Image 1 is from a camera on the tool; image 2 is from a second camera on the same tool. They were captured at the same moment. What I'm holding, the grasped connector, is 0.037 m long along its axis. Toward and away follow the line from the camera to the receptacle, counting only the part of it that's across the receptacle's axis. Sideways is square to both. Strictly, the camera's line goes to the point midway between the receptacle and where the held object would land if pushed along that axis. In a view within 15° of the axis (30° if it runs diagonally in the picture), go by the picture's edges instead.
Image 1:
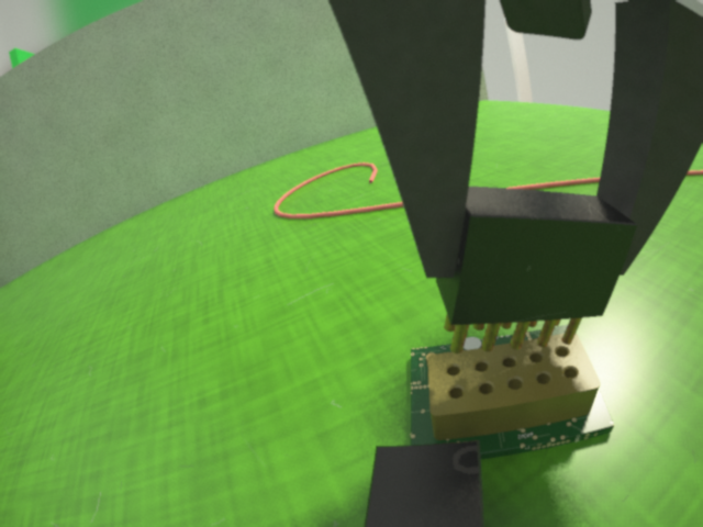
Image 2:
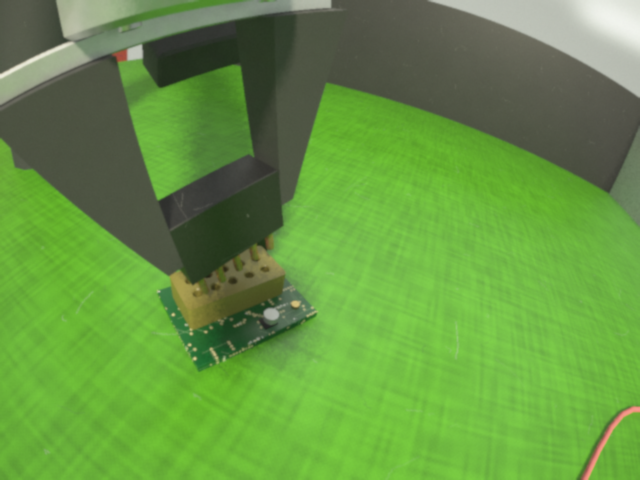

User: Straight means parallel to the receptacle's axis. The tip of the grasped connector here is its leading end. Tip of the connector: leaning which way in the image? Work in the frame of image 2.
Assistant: Right
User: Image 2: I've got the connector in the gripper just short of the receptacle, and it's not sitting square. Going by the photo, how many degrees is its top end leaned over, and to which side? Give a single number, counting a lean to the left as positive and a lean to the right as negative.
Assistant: 12°
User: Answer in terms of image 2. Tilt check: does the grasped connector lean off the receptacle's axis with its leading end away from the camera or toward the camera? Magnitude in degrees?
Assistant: Away, 7°
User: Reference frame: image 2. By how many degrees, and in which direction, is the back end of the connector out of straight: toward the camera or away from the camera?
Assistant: 7°, toward the camera
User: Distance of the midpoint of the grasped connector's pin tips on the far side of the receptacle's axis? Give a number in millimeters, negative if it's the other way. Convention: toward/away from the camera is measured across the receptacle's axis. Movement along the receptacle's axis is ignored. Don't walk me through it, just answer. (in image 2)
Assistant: -3.8
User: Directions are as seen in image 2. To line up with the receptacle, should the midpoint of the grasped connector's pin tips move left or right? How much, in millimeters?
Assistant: Left, 2.0 mm
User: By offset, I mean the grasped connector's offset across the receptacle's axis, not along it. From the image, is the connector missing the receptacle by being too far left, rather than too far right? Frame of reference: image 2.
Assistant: No
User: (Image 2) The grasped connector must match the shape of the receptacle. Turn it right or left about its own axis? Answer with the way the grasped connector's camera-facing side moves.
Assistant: Left
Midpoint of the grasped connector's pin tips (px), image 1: (510, 335)
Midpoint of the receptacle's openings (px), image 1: (512, 371)
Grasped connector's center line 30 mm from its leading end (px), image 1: (540, 230)
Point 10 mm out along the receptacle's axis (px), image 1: (514, 345)
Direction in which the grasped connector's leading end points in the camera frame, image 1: [0.00, 0.86, 0.51]
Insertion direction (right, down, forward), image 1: [0.24, 0.85, 0.47]
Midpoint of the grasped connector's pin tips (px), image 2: (233, 262)
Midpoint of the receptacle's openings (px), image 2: (228, 274)
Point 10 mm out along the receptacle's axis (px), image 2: (228, 256)
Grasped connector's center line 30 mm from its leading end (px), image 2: (217, 202)
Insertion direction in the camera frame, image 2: [-0.18, 0.80, 0.57]
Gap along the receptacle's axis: 9.7 mm
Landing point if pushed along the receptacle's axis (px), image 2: (232, 280)
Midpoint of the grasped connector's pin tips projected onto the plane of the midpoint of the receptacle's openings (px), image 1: (509, 360)
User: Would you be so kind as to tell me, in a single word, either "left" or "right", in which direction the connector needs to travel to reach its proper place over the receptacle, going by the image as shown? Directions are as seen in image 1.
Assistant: right
